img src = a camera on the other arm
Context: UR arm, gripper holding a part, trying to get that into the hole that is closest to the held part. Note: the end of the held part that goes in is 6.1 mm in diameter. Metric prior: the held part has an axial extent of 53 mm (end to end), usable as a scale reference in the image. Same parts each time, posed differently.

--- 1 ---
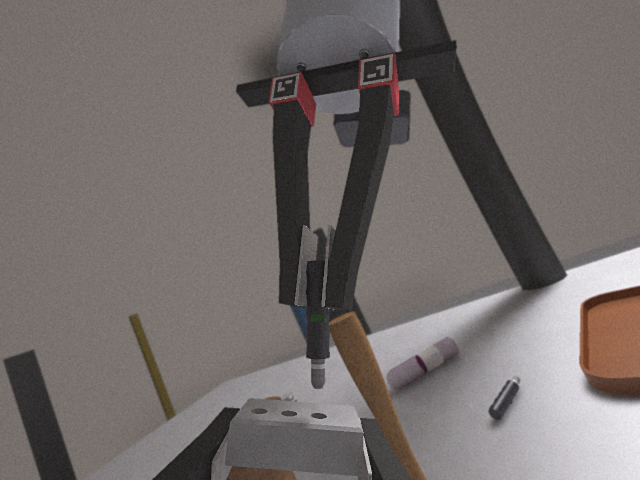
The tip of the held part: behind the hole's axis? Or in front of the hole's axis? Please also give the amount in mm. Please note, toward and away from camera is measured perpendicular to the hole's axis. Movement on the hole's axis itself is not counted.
4 mm in front

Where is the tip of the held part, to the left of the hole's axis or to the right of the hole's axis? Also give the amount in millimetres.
1 mm left

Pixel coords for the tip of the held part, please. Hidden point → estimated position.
[318, 387]

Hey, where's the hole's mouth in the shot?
[318, 415]

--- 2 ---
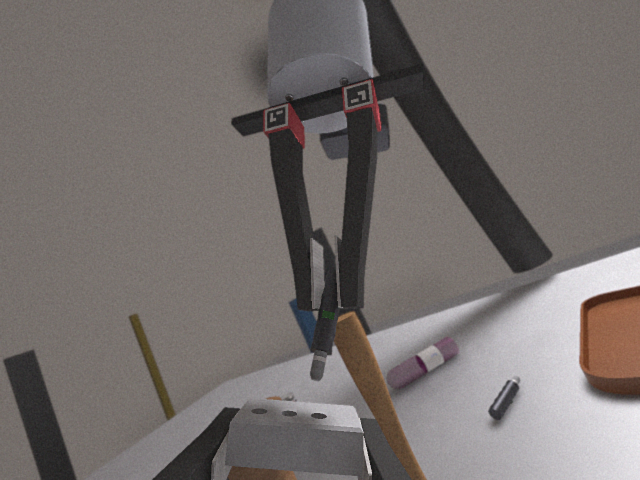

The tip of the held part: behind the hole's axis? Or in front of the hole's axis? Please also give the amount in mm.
3 mm behind

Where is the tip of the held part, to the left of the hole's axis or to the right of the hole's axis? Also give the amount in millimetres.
3 mm left

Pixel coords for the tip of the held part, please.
[315, 380]

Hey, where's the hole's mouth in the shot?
[318, 415]
